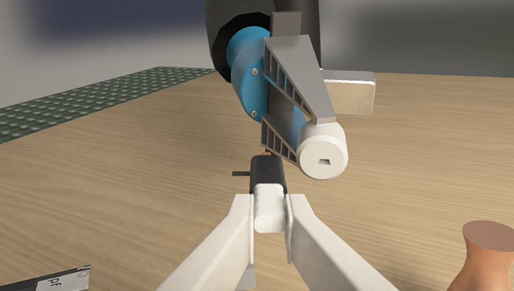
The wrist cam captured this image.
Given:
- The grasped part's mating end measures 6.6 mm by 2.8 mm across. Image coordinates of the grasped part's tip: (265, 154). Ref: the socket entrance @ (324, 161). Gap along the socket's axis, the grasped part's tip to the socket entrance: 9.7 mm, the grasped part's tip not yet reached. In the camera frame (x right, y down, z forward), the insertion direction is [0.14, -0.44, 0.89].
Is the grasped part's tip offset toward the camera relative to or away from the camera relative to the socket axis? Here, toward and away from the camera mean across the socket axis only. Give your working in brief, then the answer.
Leading end at (265, 154), socket at (324, 161)
Gap along the axis ≈ 9.7 mm
Pushed straight in, it lands at (267, 146)
Its miss has a component of 9.3 px toward the camera
Scale that way ≈ 1.62 px/mm
Offset = 9.3 / 1.62 = 5.7 mm
Final answer: toward

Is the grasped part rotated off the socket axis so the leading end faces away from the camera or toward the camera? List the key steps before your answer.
If it were straight, the grasped part would be seen about 28° from end-on
It's seen about 20° from end-on
Its tail end leans 28 - 20 = 8° toward the camera, so its leading end points away from the camera
Final answer: away

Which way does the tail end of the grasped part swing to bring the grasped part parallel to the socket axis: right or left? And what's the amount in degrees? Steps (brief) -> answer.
Leading end at (265, 154)
50 mm back along its center line: (268, 196)
If it were straight, that would be at (251, 210)
The difference has a component of 15.6 px right
At about 2.43 px/mm, that's 15.6 / 2.43 = 6.4 mm
Its tail end leans asin(6.4 / 50) = 7° that way, so its leading end points left
Final answer: left, 7 degrees

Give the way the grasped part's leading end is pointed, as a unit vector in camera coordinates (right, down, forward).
[0.00, -0.32, 0.95]
